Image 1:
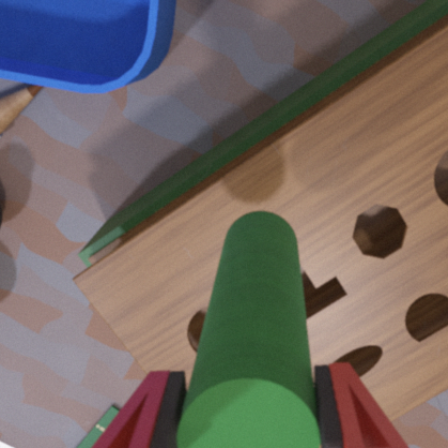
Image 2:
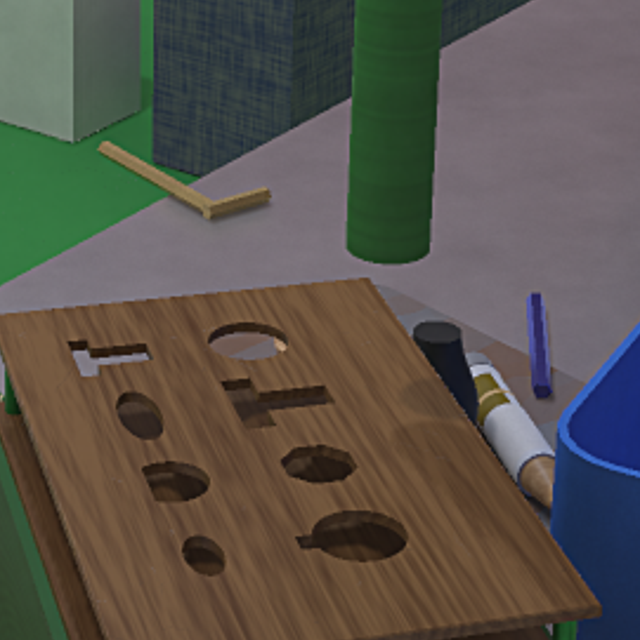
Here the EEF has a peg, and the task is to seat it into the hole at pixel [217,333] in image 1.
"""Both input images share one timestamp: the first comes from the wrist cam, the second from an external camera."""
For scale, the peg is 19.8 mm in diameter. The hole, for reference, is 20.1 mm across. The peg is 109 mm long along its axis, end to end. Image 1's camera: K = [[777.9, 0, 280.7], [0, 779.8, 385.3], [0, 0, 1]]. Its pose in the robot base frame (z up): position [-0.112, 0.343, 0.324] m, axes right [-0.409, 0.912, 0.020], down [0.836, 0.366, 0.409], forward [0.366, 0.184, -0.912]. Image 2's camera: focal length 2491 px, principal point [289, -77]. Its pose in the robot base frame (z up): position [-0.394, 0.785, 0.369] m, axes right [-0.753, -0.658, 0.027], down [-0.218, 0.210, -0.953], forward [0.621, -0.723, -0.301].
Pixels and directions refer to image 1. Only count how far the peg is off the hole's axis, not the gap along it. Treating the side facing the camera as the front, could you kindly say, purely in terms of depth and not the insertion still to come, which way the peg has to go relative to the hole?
Toward the back
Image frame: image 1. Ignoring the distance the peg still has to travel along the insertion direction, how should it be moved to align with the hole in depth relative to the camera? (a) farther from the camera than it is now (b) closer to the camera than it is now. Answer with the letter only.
a
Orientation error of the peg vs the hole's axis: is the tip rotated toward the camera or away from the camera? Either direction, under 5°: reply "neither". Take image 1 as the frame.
neither
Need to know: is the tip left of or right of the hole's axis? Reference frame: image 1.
Right
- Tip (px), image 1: [260, 248]
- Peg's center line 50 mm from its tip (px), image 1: [257, 308]
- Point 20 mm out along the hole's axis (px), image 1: [214, 356]
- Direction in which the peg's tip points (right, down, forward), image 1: [-0.01, -0.41, 0.91]
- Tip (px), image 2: [387, 246]
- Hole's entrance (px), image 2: [248, 340]
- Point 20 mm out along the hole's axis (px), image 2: [249, 267]
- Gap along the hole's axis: 38.4 mm
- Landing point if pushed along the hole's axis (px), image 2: [381, 393]
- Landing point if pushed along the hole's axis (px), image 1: [261, 217]
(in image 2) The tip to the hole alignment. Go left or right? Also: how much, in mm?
Left, 33.0 mm
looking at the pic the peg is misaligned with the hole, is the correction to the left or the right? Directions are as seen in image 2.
to the left
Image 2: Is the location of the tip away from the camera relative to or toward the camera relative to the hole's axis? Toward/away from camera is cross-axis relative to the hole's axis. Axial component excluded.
Toward
